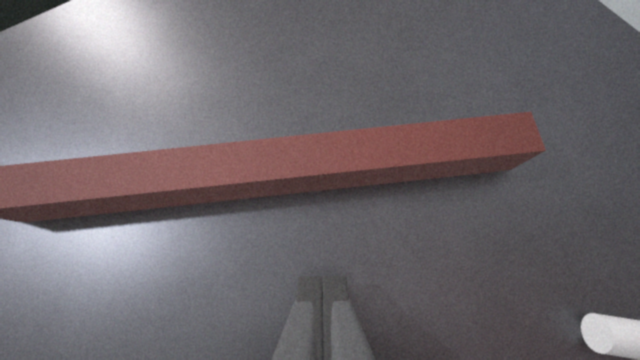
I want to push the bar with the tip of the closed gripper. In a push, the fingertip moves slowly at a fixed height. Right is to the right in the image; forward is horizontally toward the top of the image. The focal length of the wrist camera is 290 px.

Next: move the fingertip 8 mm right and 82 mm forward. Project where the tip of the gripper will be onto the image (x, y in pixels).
(336, 121)

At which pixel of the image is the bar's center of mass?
(265, 169)

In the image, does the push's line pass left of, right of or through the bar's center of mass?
Right of it

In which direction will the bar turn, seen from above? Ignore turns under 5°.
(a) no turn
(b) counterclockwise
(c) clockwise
b
